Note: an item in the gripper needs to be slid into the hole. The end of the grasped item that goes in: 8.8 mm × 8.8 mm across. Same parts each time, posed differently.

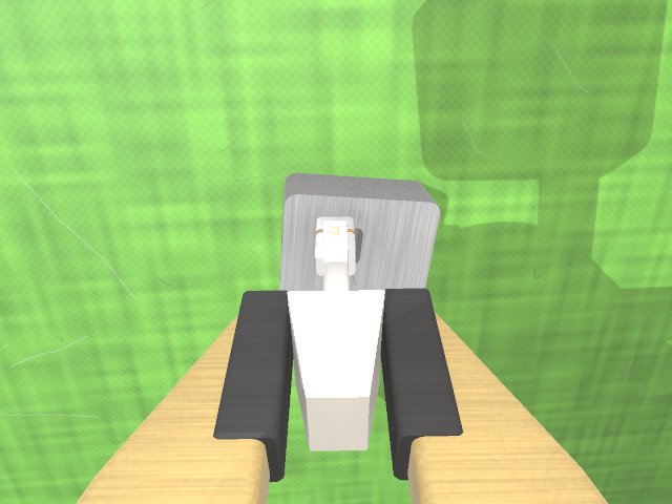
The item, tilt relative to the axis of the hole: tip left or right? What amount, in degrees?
6° right
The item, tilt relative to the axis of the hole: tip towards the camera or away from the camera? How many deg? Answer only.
9° towards
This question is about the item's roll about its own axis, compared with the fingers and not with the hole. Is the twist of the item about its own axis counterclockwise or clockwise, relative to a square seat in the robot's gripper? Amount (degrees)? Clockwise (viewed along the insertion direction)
0°
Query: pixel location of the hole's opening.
(341, 245)
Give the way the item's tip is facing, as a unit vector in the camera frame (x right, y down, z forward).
[-0.01, -0.59, 0.80]

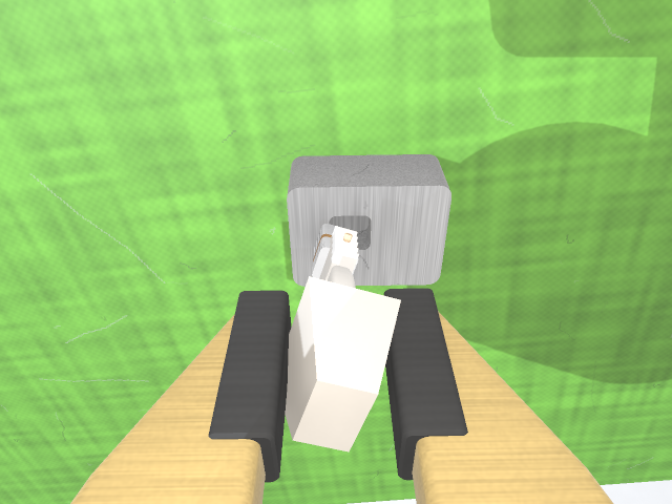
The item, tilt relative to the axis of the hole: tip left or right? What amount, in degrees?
1° right
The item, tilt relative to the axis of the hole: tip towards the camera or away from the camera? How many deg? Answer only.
5° away
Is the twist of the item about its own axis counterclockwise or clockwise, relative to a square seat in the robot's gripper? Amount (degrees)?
18° clockwise
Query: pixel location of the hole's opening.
(350, 233)
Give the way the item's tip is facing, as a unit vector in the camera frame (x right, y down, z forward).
[0.00, -0.52, 0.85]

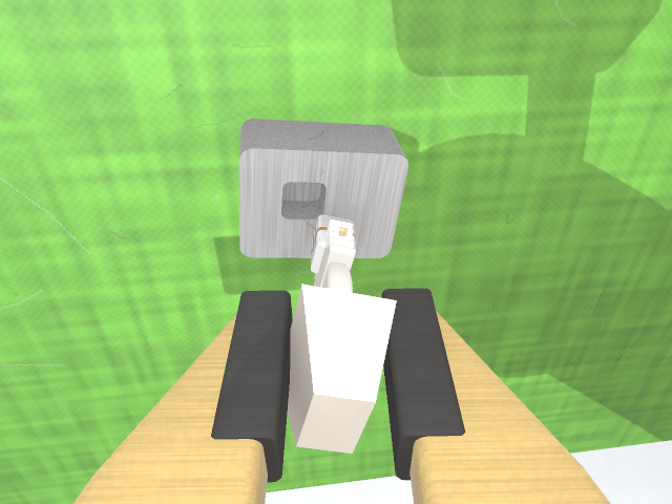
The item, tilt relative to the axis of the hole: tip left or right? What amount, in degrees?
7° right
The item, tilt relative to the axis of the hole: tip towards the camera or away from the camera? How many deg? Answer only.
2° away
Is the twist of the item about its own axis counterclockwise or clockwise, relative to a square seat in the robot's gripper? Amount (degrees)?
14° clockwise
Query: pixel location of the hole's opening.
(303, 201)
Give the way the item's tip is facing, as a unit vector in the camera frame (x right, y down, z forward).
[-0.01, -0.59, 0.80]

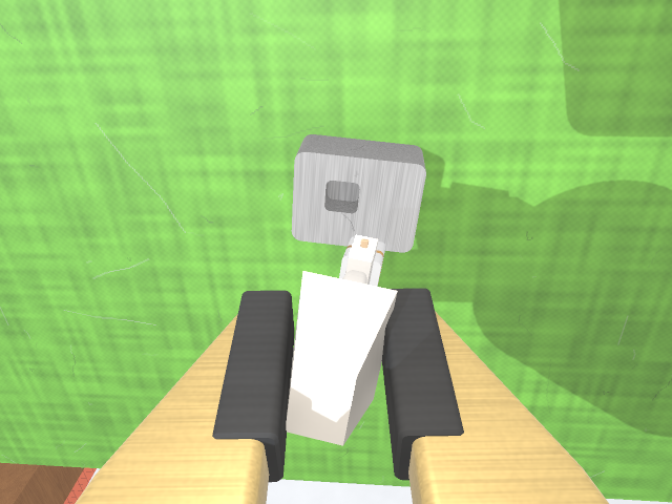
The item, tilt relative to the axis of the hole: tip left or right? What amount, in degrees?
6° right
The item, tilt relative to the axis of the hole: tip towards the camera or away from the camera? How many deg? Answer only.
5° away
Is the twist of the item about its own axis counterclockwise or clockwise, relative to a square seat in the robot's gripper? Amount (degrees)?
9° clockwise
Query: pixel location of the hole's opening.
(341, 197)
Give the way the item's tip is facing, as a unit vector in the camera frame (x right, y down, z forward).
[0.18, -0.42, 0.89]

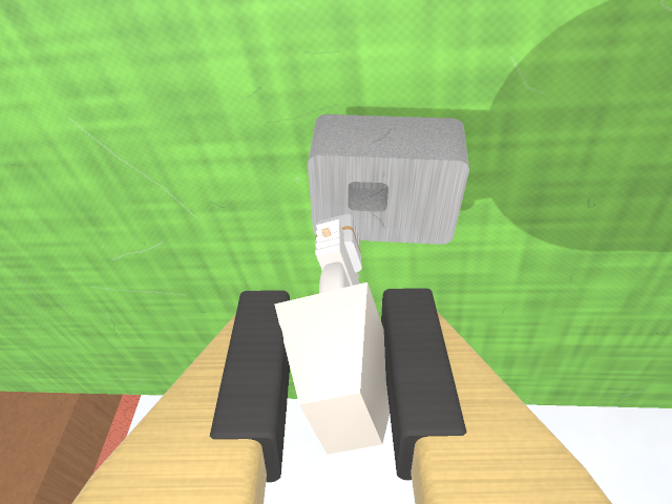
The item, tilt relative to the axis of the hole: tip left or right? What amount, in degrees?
5° left
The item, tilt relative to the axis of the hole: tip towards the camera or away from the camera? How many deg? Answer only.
14° away
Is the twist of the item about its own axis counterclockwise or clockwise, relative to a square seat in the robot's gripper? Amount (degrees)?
16° counterclockwise
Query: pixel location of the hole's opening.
(367, 197)
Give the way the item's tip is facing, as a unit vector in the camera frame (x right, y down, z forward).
[-0.01, -0.59, 0.80]

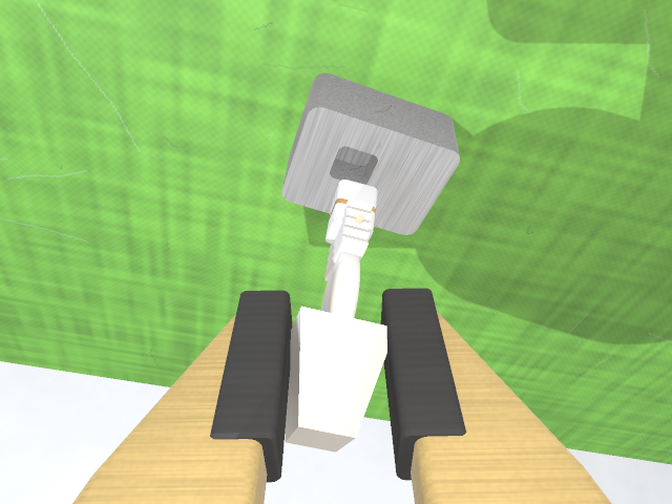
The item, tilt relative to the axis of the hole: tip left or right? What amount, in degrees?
4° right
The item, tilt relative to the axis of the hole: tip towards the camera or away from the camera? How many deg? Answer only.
11° towards
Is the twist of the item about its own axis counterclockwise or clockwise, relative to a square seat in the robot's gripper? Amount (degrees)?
14° clockwise
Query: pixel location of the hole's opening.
(353, 166)
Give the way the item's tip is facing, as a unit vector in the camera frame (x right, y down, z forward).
[0.13, -0.83, 0.53]

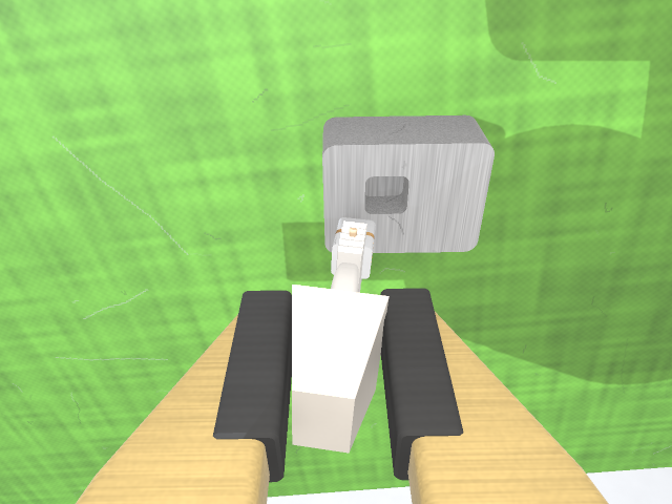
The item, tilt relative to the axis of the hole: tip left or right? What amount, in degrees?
8° right
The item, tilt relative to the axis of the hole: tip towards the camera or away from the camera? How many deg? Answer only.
2° away
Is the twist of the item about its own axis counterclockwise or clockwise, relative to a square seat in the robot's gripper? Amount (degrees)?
3° clockwise
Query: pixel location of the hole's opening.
(386, 195)
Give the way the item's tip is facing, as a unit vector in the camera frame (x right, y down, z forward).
[0.13, -0.58, 0.81]

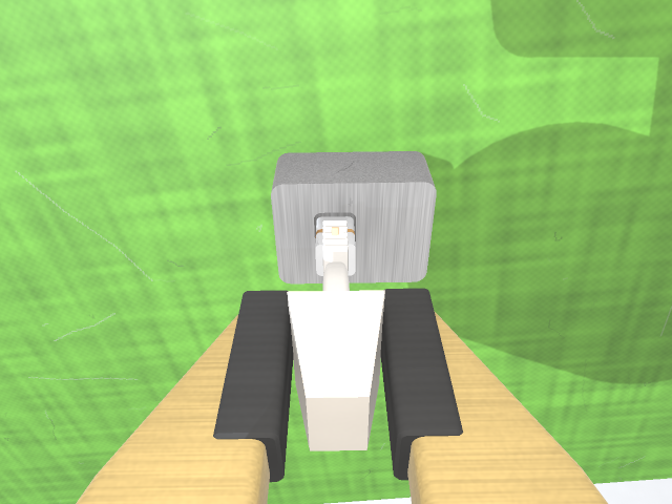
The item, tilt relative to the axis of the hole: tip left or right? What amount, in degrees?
0°
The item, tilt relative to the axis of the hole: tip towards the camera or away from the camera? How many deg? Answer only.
0°
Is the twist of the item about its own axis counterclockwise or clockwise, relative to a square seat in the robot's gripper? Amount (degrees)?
0°
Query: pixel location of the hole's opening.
(335, 230)
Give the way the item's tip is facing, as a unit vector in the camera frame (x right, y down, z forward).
[-0.01, -0.59, 0.80]
